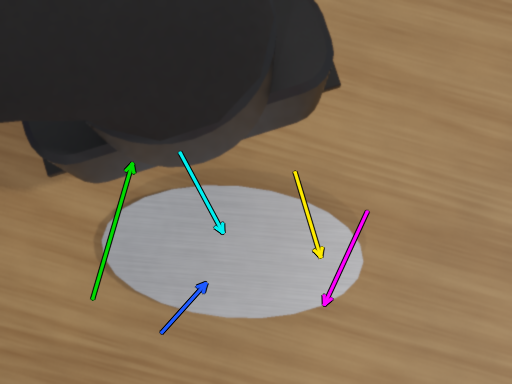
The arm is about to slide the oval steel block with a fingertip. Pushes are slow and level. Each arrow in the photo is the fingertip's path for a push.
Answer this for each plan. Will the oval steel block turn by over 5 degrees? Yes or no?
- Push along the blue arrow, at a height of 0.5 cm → No
